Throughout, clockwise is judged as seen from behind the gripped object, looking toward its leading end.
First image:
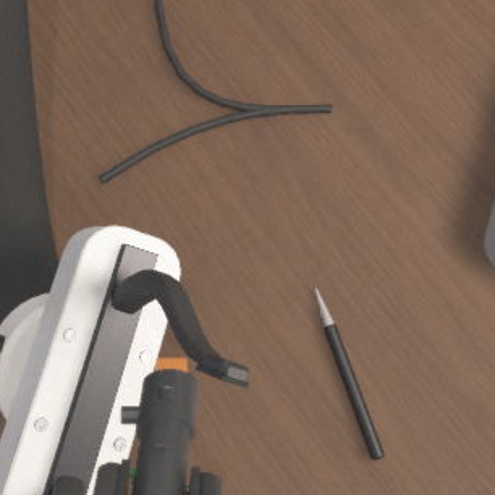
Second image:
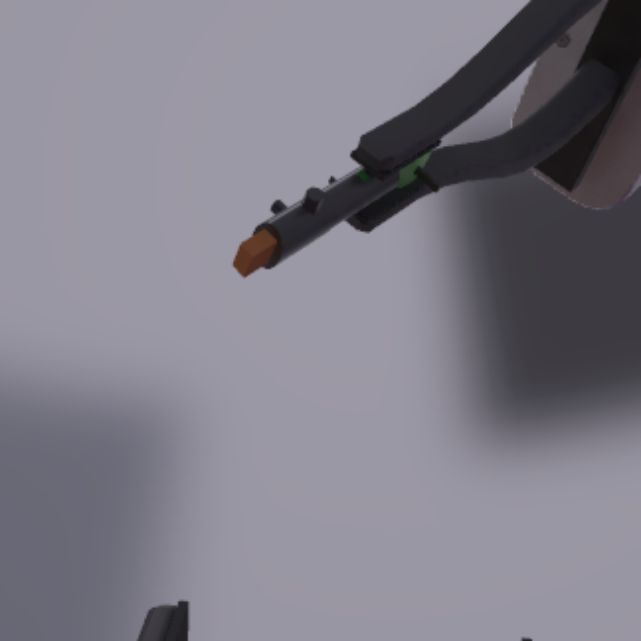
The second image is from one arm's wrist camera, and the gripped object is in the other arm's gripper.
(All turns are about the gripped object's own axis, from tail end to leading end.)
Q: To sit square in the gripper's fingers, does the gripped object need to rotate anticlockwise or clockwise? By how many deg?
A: Clockwise, 8°
